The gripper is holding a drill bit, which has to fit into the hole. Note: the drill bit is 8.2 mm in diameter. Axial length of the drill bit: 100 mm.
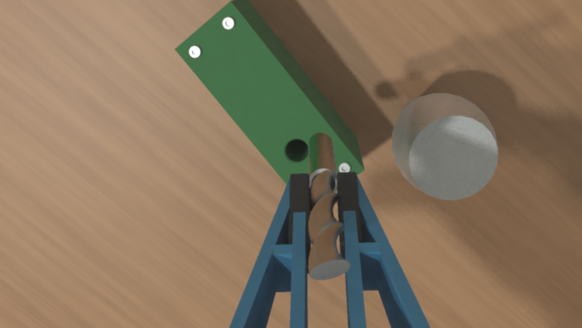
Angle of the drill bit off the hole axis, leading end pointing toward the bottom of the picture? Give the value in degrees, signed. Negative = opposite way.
0
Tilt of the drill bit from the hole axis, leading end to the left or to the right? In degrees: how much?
left, 1 degree
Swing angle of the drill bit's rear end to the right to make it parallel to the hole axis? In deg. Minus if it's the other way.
-1
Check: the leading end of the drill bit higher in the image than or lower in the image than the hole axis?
higher
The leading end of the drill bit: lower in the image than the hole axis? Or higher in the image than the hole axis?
higher
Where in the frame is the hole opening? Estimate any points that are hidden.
x=297, y=150
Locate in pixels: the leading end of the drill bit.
x=320, y=143
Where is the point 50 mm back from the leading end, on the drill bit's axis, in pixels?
x=323, y=189
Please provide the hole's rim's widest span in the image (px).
24 px
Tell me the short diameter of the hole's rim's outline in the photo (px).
23 px
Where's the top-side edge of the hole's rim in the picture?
x=297, y=139
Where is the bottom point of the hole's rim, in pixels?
x=296, y=162
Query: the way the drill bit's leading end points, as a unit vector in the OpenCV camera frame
[0.06, -0.30, 0.95]
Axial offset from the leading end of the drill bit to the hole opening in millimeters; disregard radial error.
Unclear from nearly end-on: probably 20 to 46 mm. A side view would settle it.
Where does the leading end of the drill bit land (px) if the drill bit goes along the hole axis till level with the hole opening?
x=320, y=126
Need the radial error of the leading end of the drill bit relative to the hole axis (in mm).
12.9 mm
